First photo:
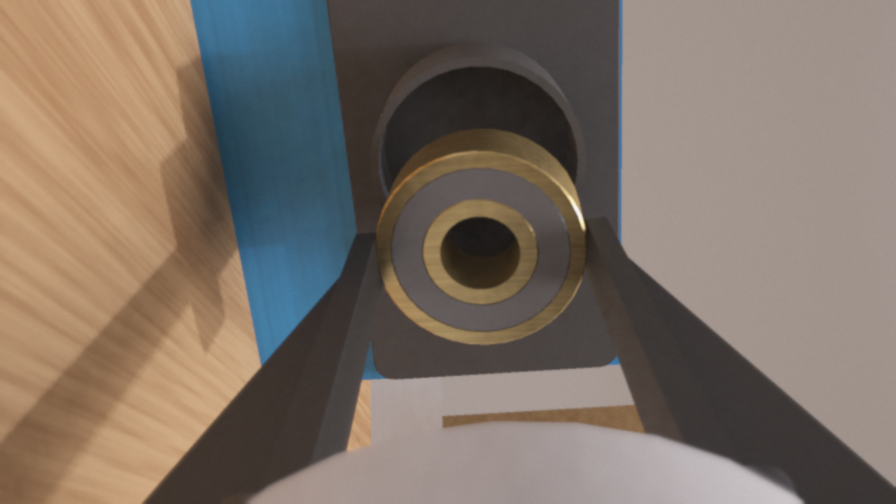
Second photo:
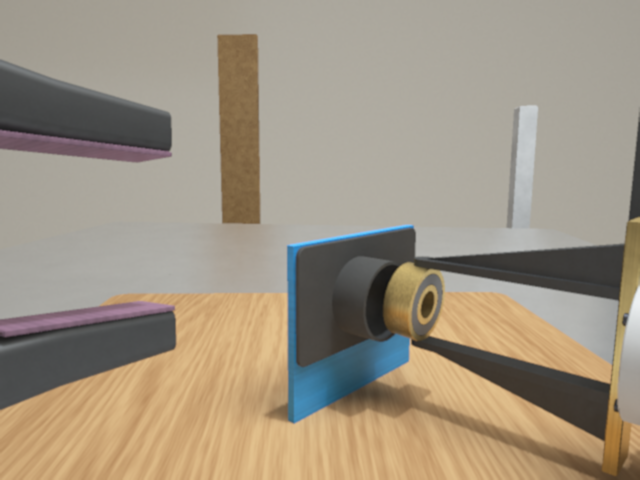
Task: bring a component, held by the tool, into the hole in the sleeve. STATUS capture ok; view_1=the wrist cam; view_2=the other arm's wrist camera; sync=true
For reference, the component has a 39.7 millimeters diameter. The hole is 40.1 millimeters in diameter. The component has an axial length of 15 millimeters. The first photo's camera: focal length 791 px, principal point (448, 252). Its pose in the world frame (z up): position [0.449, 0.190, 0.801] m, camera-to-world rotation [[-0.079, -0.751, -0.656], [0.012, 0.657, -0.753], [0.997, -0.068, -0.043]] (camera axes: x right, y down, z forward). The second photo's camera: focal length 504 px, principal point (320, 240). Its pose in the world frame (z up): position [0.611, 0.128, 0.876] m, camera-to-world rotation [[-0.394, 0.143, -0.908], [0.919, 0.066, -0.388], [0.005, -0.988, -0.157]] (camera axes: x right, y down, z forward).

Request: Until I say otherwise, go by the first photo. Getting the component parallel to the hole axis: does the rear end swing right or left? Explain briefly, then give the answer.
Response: Leading end at (482, 223)
10 mm back along its center line: (480, 243)
If it were straight, that would be at (484, 241)
The difference has a component of 3.2 px left
At about 5.21 px/mm, that's 3.2 / 5.21 = 0.6 mm
Its rear end leans asin(0.6 / 10) = 3° that way, so its leading end points right
Answer: right
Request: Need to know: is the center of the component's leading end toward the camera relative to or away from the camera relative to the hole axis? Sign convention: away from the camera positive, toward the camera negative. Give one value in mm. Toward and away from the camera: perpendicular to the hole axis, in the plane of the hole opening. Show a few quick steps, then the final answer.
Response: The first photo: leading end at (482, 223), hole at (477, 166)
The second photo: leading end at (403, 298), hole at (388, 301)
Let g be the gap along the axis, d the offset away from the first photo's camera, and s the offset to the right in the first photo
s ≈ 0.1 mm
In the first photo it looks 11.5 mm out along the axis: 0.28 g + 0.96 d = 11.5
In the second photo it looks 7.7 mm out along the axis: 0.84 g + 0.51 d - 0.18 s = 7.7
Solving: g = 2.3 mm, d = 11.3 mm
Answer: 11.3
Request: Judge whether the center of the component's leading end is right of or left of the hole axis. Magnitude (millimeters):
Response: right, 0.1 mm
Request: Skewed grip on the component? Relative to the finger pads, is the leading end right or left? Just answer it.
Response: right
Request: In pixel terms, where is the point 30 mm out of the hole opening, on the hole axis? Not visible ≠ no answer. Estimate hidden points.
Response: (481, 218)
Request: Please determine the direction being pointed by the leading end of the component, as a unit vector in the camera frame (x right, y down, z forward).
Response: [0.07, -0.41, 0.91]
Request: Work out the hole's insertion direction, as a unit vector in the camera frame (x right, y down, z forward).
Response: [0.01, -0.38, 0.92]
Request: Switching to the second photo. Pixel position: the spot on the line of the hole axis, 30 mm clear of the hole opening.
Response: (438, 313)
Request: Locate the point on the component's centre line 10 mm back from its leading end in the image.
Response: (419, 302)
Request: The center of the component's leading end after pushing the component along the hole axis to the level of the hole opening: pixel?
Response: (399, 297)
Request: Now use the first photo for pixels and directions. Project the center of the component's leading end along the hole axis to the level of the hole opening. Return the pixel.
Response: (482, 219)
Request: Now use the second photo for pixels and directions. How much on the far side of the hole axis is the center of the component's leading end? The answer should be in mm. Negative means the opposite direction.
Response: 10.6
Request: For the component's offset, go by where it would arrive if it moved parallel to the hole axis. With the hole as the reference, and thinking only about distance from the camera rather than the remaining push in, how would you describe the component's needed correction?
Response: Closer to the camera
